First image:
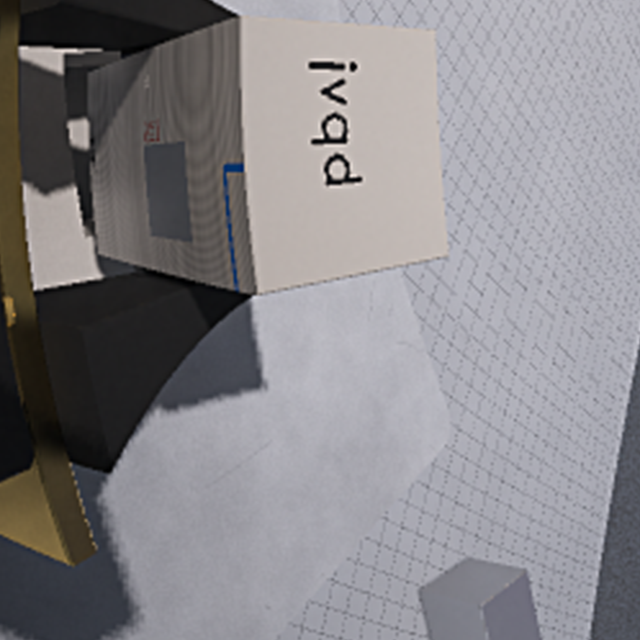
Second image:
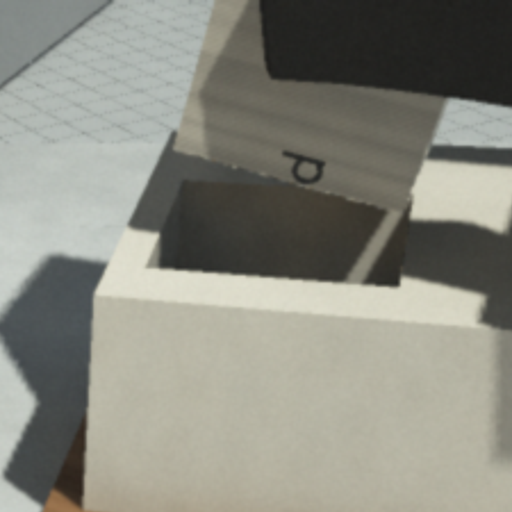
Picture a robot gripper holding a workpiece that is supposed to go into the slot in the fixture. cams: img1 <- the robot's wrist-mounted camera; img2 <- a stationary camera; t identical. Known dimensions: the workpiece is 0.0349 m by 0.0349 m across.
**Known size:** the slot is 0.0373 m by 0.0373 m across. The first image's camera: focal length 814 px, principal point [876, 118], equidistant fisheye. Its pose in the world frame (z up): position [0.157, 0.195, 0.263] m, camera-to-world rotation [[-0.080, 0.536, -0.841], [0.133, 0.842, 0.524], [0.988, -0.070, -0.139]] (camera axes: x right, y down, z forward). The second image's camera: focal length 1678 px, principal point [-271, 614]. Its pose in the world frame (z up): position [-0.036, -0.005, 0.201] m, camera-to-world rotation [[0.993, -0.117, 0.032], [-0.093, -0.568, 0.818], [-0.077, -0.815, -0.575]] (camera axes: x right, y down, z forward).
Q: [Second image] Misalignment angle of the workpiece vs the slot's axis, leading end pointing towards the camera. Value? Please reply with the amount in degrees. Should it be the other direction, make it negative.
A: -1

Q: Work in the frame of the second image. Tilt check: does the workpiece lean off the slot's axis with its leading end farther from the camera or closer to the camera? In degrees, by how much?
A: Farther, 1 degree

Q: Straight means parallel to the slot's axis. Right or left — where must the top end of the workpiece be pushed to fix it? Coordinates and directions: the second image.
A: It must be pushed to the left.

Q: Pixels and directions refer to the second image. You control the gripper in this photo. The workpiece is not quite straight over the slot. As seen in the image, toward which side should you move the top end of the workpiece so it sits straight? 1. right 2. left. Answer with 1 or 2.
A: 2

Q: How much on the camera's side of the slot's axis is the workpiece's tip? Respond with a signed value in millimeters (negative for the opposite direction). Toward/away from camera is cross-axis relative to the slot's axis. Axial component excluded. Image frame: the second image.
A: -5.3

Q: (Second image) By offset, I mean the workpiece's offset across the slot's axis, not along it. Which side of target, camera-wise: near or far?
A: Far.

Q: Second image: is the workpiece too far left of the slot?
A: no

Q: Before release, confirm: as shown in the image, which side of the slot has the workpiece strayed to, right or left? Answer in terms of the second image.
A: Right

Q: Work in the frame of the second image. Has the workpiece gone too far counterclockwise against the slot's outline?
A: No
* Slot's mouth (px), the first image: [138, 135]
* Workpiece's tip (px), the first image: [161, 159]
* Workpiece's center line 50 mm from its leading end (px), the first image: [262, 154]
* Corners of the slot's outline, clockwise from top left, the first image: [62, 53], [192, 45], [211, 205], [85, 238]
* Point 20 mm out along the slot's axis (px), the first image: [182, 129]
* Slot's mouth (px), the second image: [283, 229]
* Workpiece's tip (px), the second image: [307, 143]
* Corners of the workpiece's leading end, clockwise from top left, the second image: [225, 81], [435, 137], [401, 215], [172, 150]
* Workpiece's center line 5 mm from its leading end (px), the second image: [317, 113]
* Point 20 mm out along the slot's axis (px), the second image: [297, 106]
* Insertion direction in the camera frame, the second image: [0.08, 0.81, 0.57]
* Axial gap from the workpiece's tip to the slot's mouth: 12.3 mm
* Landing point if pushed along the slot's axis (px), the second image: [298, 217]
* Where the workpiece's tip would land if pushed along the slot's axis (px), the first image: [135, 161]

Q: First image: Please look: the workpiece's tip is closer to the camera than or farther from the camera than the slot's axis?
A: Closer

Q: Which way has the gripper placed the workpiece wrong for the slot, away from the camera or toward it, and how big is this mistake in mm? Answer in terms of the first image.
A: Toward the camera, 1.5 mm.

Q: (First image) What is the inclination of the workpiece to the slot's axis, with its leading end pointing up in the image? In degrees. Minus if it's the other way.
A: 0
